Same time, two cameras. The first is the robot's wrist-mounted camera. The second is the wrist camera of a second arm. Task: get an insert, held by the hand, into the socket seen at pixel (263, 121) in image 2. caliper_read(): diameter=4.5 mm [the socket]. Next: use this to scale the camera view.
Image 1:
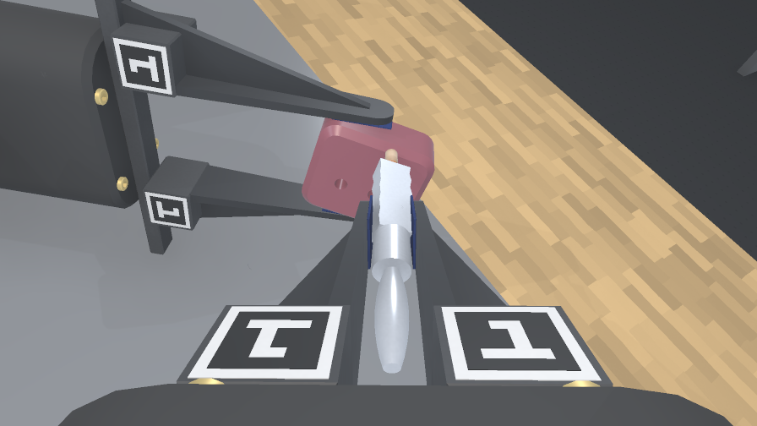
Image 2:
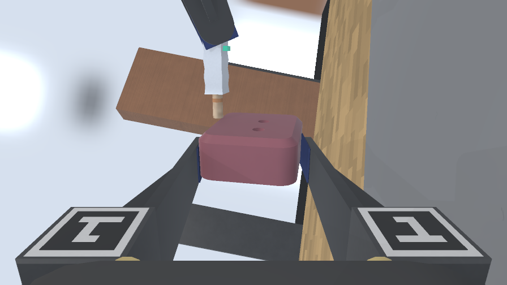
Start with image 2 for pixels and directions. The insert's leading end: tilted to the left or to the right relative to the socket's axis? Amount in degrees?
0°
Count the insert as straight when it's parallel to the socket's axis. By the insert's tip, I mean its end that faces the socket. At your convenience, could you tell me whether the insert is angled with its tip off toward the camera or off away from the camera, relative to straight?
Toward
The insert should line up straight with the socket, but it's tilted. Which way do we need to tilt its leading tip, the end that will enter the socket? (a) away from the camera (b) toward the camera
a
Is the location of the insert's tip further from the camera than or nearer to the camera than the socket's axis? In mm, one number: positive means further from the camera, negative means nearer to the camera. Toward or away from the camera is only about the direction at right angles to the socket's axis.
3.7
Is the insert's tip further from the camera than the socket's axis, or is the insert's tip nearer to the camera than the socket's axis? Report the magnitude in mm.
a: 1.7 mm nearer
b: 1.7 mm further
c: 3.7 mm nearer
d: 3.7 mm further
d
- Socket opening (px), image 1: (373, 195)
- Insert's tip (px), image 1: (391, 153)
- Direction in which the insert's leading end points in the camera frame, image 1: [0.02, -0.65, 0.76]
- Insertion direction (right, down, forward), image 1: [0.07, -0.64, 0.76]
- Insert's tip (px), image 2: (218, 117)
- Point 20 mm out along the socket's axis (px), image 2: (264, 70)
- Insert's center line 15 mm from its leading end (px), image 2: (216, 80)
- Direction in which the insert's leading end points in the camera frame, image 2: [0.01, 0.97, 0.26]
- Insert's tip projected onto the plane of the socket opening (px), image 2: (218, 119)
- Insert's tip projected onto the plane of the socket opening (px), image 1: (391, 152)
